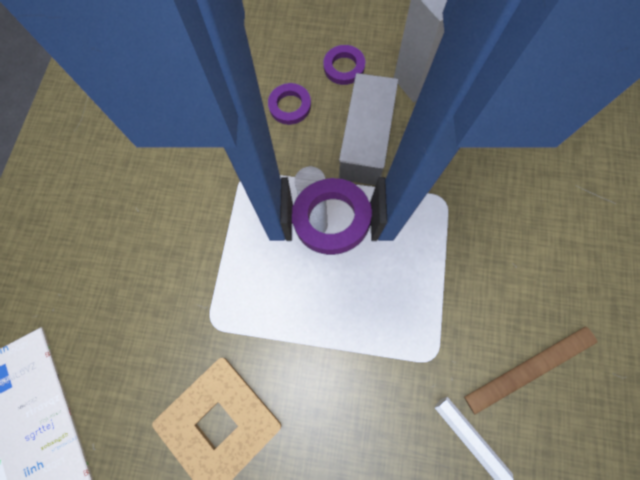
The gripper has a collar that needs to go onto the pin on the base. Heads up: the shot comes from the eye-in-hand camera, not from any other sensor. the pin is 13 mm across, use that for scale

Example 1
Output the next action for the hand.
Tilt the collar's tail end 2.9° to the right and 8.2° nearer to the camera, pivoting on its lower end. Move the collar 7.4 mm to the left and 20.8 mm further from the camera. Then slide it straight on.
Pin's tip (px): (309, 180)
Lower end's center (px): (332, 219)
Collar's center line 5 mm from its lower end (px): (331, 213)
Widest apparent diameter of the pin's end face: 31 px
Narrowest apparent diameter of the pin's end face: 28 px
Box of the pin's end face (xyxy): [294, 166, 325, 194]
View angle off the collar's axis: 27.0°
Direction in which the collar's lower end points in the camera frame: [0.10, 0.40, 0.91]
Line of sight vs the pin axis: 24.9°
